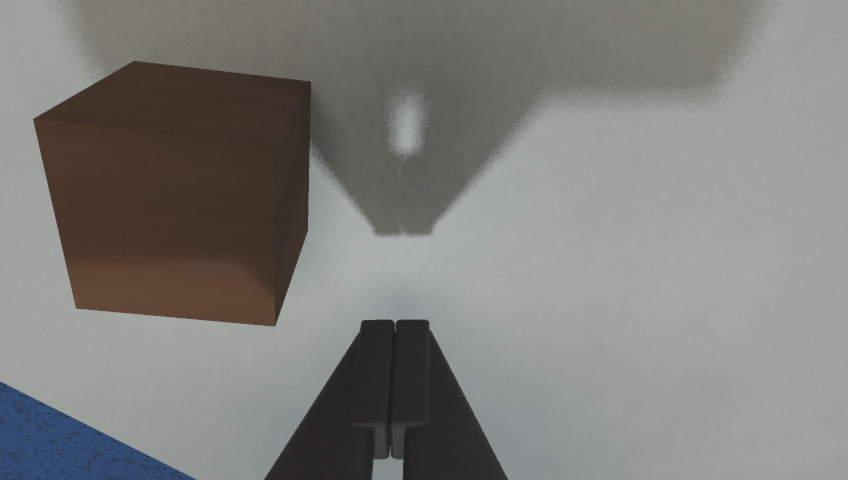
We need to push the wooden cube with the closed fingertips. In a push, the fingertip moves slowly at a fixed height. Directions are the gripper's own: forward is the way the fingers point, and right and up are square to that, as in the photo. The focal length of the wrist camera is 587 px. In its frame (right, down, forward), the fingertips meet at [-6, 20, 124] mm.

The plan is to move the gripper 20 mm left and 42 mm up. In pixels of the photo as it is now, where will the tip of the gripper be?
[273, 149]

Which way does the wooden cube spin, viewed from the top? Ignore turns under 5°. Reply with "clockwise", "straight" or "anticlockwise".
anticlockwise

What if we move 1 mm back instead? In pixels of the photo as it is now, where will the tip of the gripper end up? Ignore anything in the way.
[395, 337]
